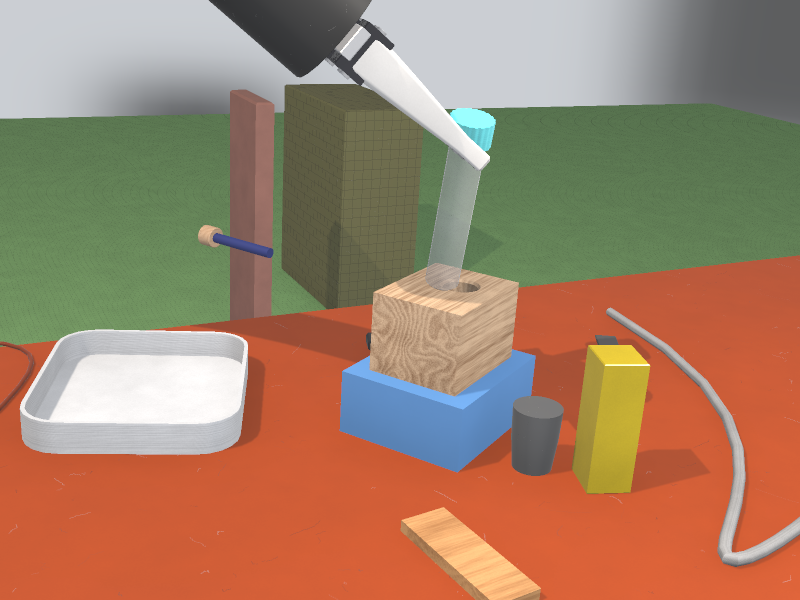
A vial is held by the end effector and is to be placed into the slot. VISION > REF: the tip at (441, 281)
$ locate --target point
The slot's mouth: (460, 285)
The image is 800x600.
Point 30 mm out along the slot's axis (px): (464, 237)
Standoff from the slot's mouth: 2.5 mm
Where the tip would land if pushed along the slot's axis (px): (441, 285)
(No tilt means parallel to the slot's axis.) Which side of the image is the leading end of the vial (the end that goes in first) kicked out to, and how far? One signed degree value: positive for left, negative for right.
5°
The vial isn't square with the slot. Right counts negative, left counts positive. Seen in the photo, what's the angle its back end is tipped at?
-5°
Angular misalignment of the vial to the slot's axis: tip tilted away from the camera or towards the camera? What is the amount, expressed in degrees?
15° away
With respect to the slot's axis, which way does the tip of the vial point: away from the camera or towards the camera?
Away
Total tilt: 16°
